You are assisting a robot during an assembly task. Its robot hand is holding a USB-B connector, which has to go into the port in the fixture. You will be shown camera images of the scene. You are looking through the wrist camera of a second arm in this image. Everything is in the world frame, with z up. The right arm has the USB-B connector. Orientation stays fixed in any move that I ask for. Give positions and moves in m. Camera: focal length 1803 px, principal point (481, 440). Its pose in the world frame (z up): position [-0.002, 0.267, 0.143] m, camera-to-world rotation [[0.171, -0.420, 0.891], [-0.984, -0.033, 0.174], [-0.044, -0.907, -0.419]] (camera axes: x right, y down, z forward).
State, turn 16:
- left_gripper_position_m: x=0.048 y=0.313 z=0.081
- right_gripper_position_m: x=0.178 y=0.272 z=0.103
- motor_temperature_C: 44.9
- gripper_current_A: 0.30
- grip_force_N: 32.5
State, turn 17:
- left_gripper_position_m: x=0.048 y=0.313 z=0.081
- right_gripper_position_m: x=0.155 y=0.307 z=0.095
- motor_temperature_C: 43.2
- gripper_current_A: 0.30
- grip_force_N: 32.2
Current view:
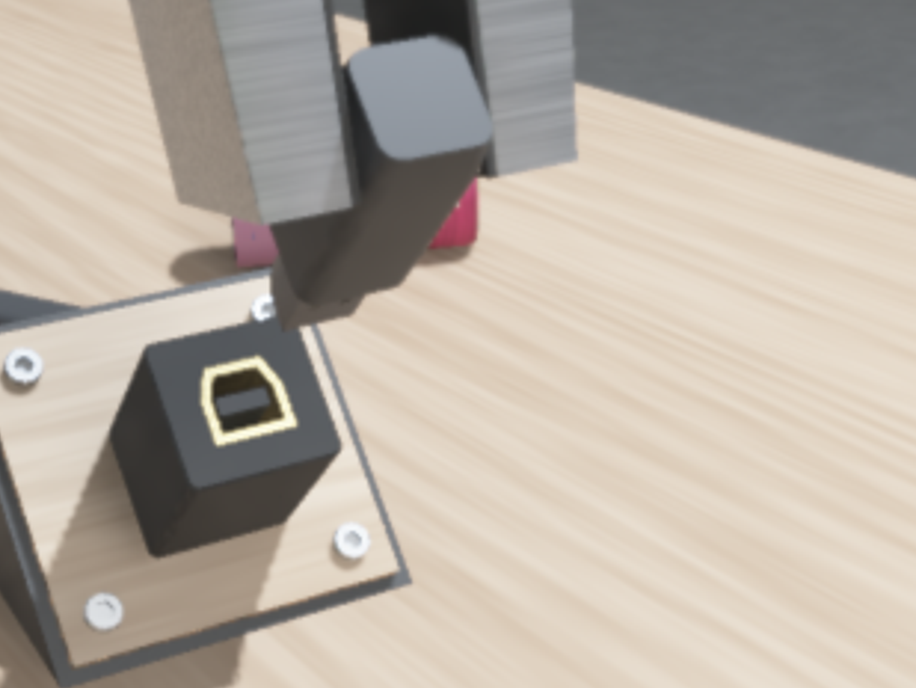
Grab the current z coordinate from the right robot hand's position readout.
0.095
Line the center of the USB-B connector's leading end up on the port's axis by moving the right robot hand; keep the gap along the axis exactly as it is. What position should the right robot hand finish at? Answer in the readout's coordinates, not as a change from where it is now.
x=0.155 y=0.307 z=0.095
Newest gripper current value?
0.30 A
